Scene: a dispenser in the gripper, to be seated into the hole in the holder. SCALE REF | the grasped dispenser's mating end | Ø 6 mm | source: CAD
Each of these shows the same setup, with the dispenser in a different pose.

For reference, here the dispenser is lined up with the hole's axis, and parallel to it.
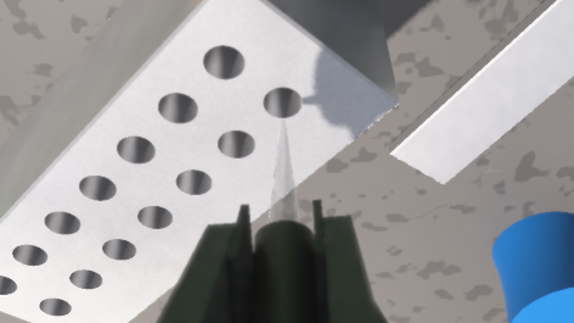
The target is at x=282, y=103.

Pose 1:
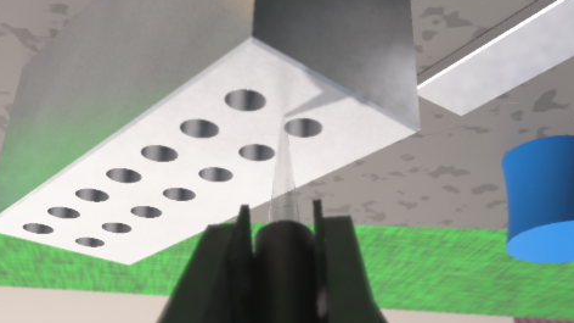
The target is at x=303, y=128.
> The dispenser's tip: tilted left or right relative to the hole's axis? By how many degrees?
left, 2°

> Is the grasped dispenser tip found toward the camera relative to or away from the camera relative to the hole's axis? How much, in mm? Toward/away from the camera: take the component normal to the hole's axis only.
toward, 4.4 mm

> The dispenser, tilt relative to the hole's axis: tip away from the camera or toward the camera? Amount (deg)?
away, 20°

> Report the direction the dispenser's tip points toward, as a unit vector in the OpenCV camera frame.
[-0.07, -0.66, 0.75]

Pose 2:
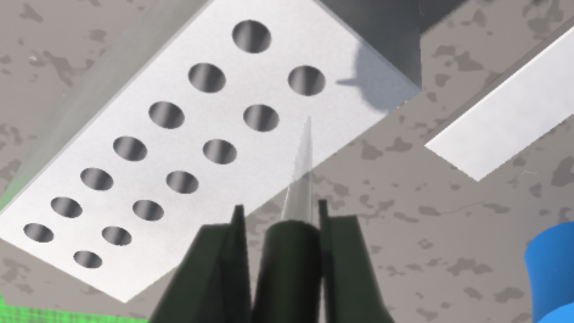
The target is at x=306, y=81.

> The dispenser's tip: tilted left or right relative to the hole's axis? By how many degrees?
left, 1°

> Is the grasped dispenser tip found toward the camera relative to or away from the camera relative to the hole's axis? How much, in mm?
away, 0.1 mm

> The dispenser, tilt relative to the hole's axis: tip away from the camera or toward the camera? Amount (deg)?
0°

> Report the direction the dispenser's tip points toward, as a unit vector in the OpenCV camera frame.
[0.04, -0.68, 0.74]

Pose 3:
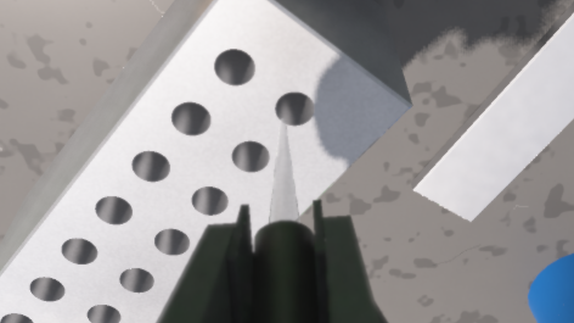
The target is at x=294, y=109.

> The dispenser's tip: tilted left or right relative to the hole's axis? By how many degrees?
left, 1°

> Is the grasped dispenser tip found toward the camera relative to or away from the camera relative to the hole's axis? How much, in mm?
0.0 mm

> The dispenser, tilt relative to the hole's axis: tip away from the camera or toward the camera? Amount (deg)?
toward, 9°

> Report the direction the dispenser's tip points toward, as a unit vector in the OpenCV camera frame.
[-0.07, -0.66, 0.75]

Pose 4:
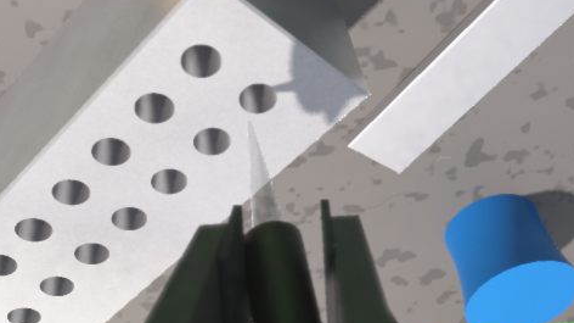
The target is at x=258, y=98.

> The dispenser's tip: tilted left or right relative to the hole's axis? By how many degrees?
left, 2°

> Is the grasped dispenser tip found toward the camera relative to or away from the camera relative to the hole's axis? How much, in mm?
toward, 2.1 mm

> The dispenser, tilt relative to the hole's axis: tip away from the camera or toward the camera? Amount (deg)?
0°

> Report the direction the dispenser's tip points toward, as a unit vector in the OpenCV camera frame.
[-0.22, -0.65, 0.72]

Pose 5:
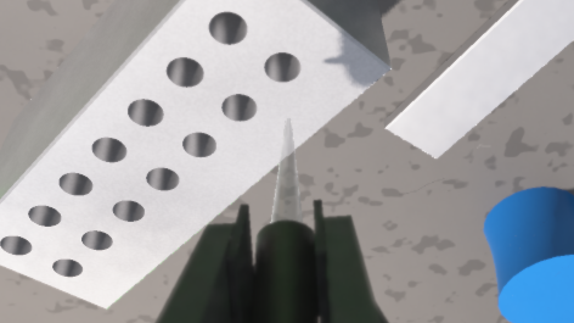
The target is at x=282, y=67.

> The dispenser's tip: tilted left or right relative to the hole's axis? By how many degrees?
right, 1°

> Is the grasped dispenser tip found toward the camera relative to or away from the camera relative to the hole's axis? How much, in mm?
toward, 0.8 mm

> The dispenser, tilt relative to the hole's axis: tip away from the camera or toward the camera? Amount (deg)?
0°

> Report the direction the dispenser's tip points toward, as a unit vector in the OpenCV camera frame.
[-0.05, -0.66, 0.75]

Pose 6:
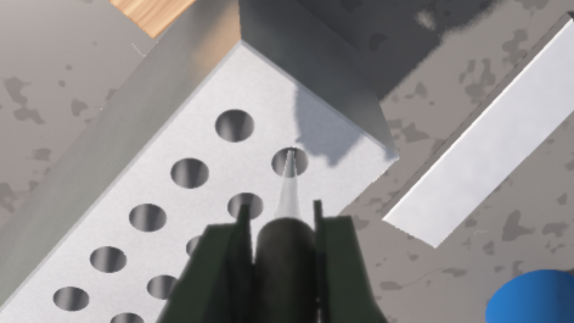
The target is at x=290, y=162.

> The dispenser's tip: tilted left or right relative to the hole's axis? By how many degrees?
right, 5°

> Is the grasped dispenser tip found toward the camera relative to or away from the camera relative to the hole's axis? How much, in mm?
toward, 5.3 mm

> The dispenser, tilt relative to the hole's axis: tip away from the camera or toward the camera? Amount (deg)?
away, 6°

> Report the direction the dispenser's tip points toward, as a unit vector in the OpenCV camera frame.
[-0.05, -0.47, 0.88]

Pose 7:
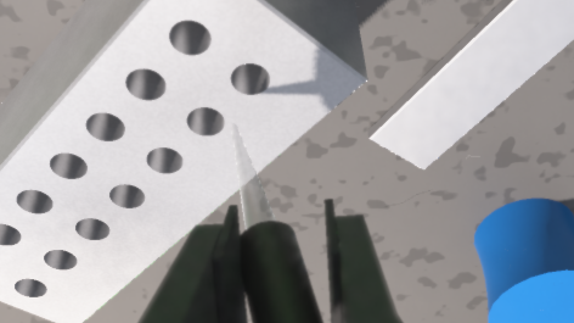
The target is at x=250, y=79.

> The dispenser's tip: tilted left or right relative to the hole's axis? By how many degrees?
left, 12°

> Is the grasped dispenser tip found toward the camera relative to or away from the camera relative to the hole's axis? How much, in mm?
away, 3.9 mm

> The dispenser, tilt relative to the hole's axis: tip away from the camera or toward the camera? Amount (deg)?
away, 2°

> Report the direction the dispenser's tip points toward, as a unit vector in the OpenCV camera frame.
[-0.28, -0.63, 0.72]
